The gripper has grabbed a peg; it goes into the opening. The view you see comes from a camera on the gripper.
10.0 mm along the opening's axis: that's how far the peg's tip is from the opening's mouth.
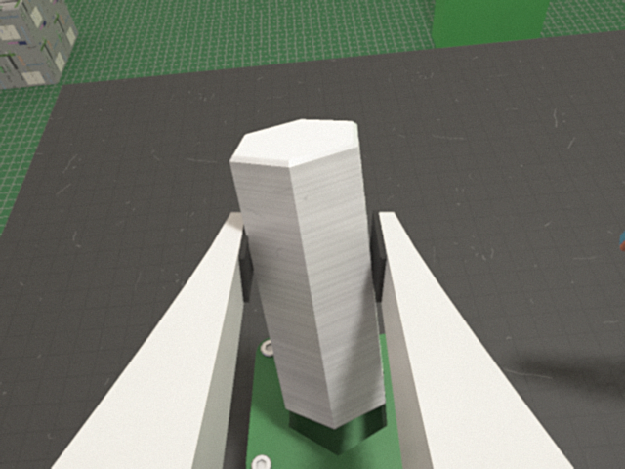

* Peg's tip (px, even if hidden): [336, 387]
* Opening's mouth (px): [337, 398]
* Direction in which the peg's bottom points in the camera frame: [0.14, 0.88, 0.46]
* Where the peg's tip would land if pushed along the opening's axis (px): [337, 398]
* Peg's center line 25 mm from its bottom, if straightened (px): [333, 355]
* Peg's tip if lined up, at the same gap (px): [336, 387]

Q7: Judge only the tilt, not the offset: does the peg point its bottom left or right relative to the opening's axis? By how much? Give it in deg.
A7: 3° right

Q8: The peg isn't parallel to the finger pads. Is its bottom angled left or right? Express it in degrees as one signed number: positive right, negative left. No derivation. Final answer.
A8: 8

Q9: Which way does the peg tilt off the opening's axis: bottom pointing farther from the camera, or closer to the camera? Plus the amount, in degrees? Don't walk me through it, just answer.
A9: 24° closer

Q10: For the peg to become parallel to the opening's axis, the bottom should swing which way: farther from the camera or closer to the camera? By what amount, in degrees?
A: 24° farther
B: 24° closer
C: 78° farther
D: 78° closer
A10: A
